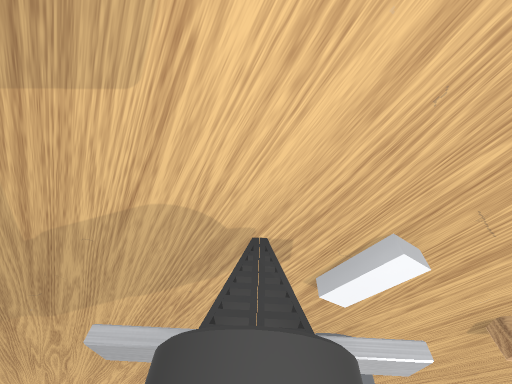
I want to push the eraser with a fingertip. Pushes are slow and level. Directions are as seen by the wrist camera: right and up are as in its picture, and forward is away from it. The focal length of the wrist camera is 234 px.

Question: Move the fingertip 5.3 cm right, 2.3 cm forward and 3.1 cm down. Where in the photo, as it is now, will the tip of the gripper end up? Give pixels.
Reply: (348, 283)

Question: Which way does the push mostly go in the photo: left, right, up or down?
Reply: right

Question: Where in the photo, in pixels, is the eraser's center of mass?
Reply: (366, 274)

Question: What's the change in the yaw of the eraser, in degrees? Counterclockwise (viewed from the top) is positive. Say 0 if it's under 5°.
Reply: 21
